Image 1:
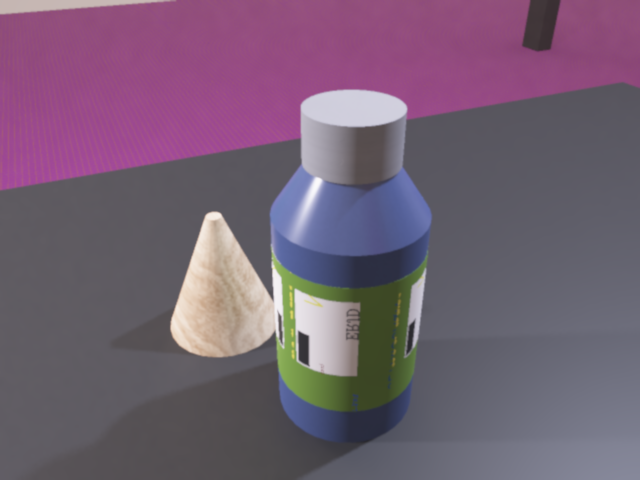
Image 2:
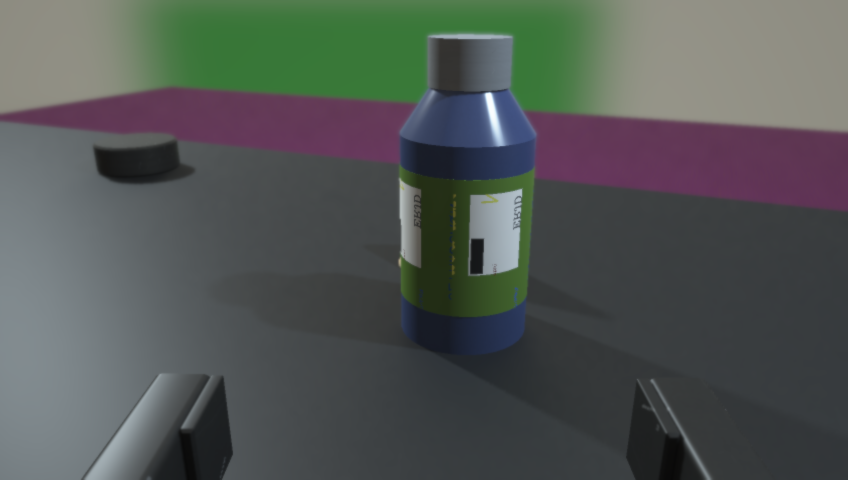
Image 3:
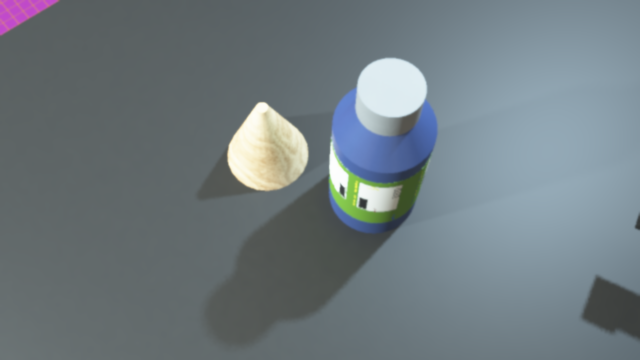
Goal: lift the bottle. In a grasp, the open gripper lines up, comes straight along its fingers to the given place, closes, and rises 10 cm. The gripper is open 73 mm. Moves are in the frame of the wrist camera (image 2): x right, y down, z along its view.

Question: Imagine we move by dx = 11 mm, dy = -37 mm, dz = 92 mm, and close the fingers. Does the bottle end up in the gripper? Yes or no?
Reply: No
